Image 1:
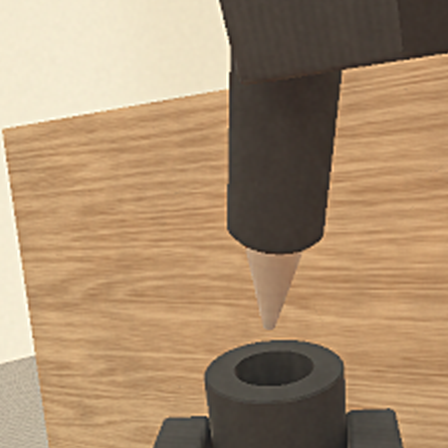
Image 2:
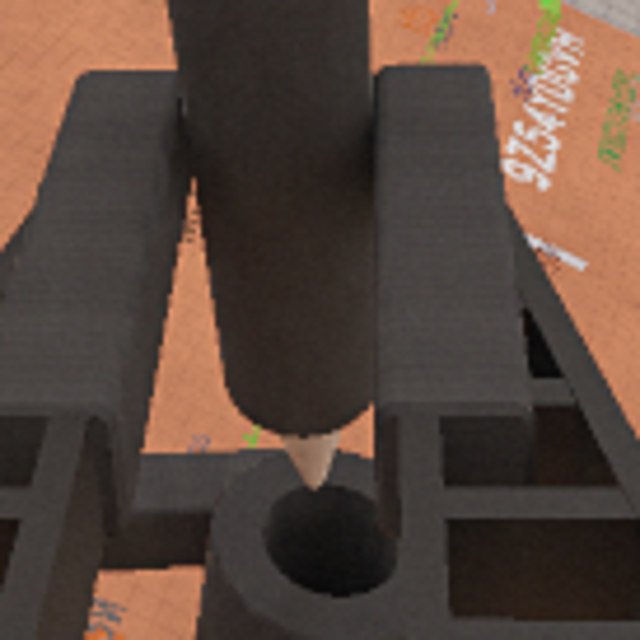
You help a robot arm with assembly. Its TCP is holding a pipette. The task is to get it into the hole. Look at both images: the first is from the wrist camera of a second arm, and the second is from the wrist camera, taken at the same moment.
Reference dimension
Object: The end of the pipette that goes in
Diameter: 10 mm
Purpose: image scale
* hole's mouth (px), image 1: [273, 367]
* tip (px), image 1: [269, 326]
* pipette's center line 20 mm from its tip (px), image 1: [276, 217]
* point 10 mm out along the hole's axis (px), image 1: [269, 314]
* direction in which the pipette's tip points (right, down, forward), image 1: [-0.07, 0.78, 0.63]
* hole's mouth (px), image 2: [331, 538]
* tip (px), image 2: [314, 478]
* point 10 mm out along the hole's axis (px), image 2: [345, 469]
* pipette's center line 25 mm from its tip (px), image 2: [299, 322]
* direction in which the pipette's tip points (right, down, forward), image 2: [0.08, 0.75, 0.66]
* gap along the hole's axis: 9.1 mm
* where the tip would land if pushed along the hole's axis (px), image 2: [302, 540]
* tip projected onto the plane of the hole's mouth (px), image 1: [273, 375]

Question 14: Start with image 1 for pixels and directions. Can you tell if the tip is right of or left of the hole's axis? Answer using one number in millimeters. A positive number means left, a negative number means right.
+0.3

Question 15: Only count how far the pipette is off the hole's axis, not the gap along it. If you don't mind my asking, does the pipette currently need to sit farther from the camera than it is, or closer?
farther

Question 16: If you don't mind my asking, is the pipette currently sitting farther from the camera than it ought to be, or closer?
closer

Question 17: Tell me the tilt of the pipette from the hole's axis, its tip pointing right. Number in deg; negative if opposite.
-7

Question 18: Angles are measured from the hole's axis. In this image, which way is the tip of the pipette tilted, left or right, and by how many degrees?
Left, 7 degrees

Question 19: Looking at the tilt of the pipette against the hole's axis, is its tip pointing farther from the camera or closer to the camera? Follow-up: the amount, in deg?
13° farther
